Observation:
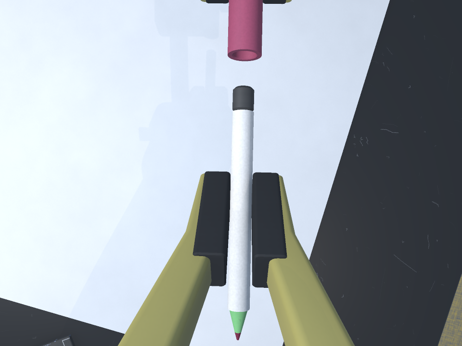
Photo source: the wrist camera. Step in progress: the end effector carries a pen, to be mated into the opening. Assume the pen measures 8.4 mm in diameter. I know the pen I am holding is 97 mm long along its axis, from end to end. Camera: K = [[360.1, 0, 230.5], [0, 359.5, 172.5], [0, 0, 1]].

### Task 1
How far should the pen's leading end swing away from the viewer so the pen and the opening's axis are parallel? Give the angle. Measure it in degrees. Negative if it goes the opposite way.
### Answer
-2

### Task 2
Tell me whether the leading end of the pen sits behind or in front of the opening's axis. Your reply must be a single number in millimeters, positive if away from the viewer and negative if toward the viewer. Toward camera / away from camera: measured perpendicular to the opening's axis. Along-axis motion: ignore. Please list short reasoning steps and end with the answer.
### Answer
Leading end at [243, 88], opening at [244, 55]
Gap along the axis ≈ 11.3 mm
Pushed straight in, it lands at [244, 59]
Its miss has a component of 4.1 px away from the viewer
Scale that way ≈ 0.89 px/mm
Offset = 4.1 / 0.89 = 4.6 mm
Answer: 4.6
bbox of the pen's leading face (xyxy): [235, 85, 251, 90]
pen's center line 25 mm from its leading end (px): [242, 150]
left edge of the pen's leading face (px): [235, 87]
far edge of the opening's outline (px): [244, 59]
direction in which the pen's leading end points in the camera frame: [0.02, -1.00, 0.06]
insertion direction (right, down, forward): [0.02, -1.00, 0.03]
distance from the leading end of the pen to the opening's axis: 4.6 mm
